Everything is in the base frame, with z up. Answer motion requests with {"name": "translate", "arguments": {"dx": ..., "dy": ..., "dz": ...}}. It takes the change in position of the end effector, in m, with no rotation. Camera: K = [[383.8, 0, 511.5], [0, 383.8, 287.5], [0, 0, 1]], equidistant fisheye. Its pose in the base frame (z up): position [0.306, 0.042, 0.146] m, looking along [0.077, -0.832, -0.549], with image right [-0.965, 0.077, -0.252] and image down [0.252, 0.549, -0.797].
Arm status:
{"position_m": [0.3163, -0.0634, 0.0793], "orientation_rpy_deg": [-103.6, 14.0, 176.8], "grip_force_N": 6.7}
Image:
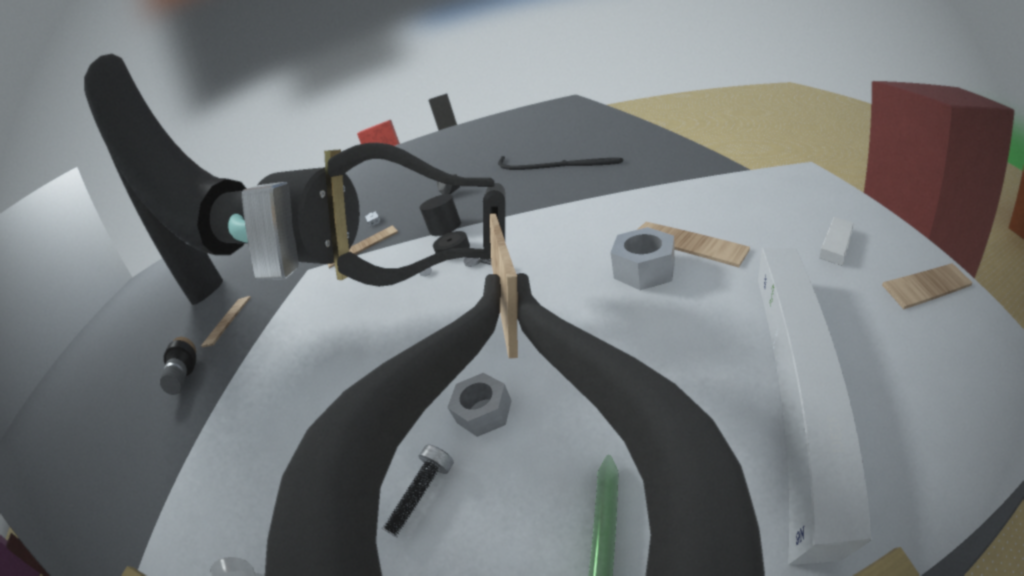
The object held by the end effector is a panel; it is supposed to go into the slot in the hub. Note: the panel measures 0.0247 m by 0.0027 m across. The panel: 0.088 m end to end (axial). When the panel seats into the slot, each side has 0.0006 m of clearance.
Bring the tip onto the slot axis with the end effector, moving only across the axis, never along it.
{"name": "translate", "arguments": {"dx": 0.0000, "dy": 0.0000, "dz": 0.0001}}
